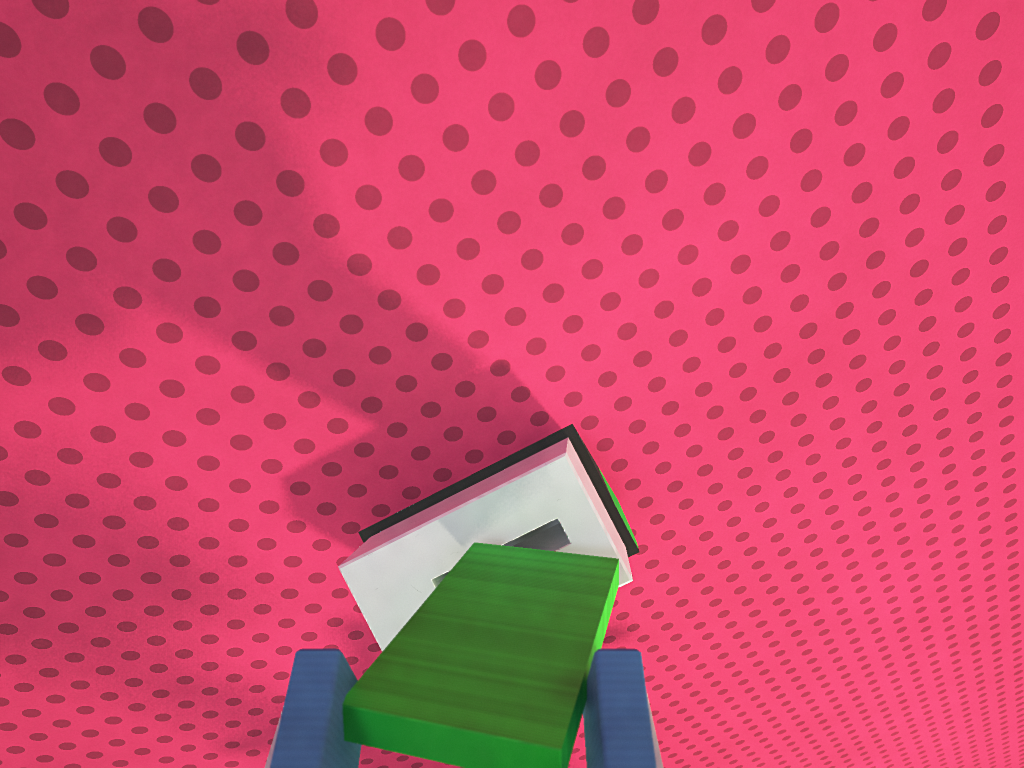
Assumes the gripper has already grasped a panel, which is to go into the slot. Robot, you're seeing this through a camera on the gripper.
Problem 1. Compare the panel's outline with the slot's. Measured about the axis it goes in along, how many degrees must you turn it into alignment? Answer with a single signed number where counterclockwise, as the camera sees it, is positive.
+28 degrees

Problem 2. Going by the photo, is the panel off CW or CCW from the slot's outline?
It's off 28° CW.

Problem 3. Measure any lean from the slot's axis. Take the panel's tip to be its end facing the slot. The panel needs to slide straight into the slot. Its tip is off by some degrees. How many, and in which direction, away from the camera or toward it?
10 degrees, toward the camera.

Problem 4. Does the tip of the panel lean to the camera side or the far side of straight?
It leans to the camera side, by 10°.

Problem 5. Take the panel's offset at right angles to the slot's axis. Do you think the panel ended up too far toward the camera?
Yes

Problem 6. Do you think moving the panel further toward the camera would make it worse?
Yes

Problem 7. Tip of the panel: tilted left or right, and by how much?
Right by 9°

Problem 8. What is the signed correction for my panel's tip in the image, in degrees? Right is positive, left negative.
-9°

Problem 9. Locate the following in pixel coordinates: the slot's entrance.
(500, 561)

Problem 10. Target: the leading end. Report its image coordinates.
(544, 562)

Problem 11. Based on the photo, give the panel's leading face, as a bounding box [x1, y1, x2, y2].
[474, 541, 619, 584]

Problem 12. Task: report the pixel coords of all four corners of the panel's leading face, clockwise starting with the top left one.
(474, 541), (619, 558), (619, 584), (475, 566)

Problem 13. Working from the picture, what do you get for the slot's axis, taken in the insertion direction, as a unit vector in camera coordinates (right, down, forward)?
[0.11, -0.06, 0.99]

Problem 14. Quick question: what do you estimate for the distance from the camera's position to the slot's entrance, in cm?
16.1 cm

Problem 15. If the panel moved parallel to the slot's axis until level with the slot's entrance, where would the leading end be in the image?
(545, 555)

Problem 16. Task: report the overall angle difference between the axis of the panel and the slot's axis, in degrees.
13°
